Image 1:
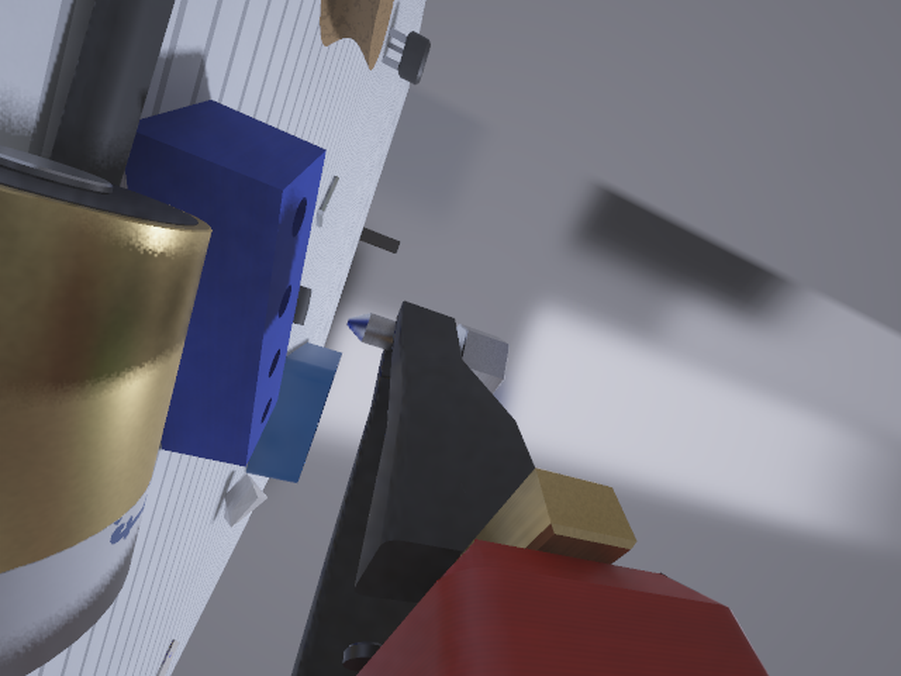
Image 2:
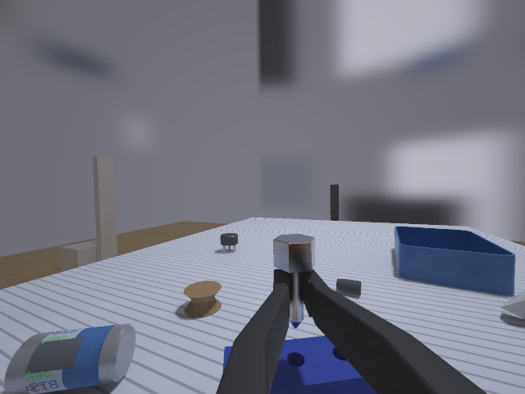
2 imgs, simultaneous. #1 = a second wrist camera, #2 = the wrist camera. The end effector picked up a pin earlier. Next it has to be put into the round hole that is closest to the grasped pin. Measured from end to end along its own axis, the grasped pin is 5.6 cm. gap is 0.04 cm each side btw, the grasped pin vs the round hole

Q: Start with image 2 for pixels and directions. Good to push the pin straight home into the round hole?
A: Yes. It's lined up and straight, so push it straight in.
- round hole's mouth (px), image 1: (285, 301)
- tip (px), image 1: (347, 321)
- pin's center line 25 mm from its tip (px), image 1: (416, 343)
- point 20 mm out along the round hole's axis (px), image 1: (345, 320)
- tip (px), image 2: (295, 326)
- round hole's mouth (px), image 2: (295, 359)
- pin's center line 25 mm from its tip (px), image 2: (294, 287)
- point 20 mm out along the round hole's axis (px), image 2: (295, 328)
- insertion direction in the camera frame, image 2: [0.02, 1.00, 0.04]
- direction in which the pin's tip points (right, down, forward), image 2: [0.02, 1.00, 0.04]
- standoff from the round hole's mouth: 20.8 mm
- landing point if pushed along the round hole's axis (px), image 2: (295, 358)
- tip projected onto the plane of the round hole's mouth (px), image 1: (285, 301)
